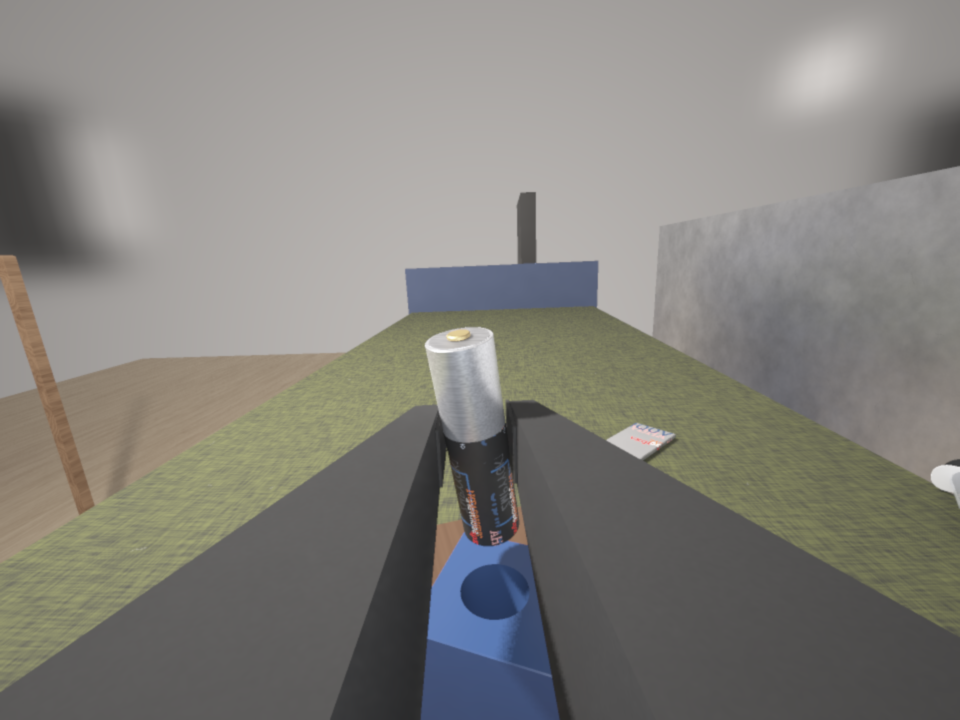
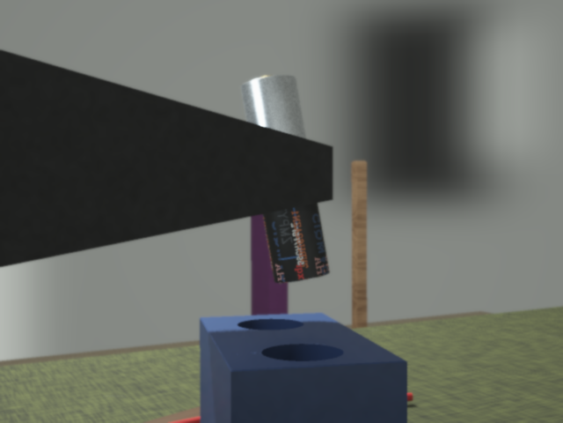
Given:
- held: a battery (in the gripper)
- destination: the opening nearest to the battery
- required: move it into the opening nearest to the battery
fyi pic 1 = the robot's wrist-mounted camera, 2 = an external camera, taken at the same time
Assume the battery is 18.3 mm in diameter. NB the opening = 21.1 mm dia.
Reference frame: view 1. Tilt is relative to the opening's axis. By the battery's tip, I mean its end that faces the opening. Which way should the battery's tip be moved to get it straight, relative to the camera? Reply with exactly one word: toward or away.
toward
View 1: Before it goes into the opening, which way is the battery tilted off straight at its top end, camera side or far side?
Camera side
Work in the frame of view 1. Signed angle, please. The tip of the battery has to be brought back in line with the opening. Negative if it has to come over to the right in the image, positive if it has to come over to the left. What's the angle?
5.9°
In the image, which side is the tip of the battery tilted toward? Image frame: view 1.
Right
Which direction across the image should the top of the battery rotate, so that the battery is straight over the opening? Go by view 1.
Right
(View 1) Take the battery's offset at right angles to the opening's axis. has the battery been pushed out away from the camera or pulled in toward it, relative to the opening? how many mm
pushed out away from the camera, 12.1 mm
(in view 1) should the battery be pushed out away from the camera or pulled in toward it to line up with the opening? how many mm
pulled in toward the camera, 12.1 mm
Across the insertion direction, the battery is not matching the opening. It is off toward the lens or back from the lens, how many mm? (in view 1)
Back from the lens, 12.1 mm.
